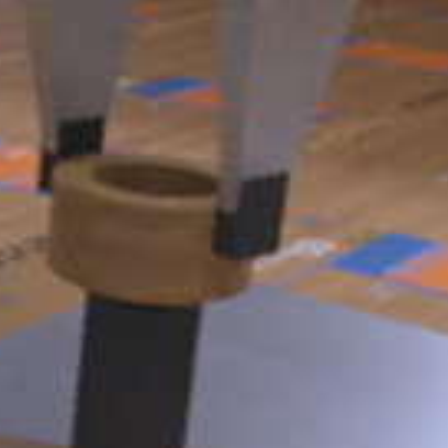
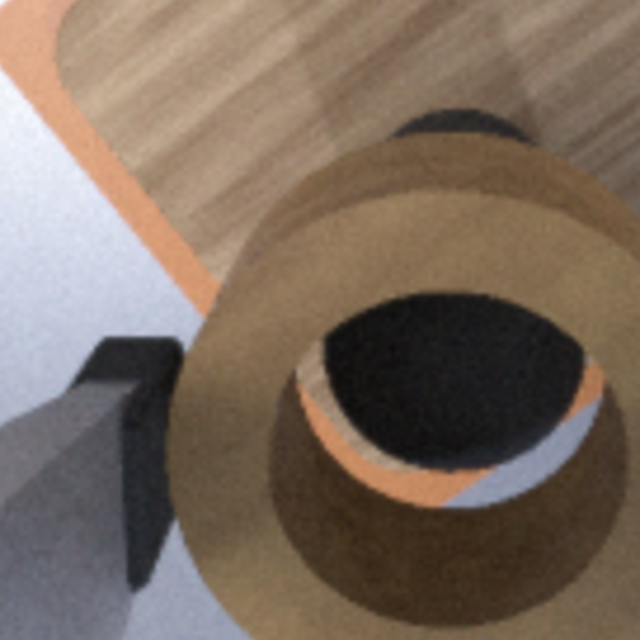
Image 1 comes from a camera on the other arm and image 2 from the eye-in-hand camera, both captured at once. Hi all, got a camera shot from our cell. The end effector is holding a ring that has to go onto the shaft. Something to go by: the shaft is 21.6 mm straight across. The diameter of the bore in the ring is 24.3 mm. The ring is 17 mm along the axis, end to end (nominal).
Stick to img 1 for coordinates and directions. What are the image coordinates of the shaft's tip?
(145, 290)
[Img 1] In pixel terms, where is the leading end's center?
(147, 270)
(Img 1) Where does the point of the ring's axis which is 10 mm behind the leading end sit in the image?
(153, 218)
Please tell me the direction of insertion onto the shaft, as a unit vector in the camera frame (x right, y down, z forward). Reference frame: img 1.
[-0.06, 0.95, 0.31]
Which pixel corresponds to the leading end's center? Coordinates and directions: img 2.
(451, 365)
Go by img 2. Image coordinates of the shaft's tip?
(454, 349)
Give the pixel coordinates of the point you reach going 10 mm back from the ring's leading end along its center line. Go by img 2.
(449, 418)
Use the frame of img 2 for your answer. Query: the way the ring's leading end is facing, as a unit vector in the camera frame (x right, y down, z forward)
[0.00, -0.22, 0.97]
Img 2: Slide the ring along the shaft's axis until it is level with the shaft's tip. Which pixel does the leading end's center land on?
(451, 346)
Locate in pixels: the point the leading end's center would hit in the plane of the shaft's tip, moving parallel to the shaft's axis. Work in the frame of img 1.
(145, 291)
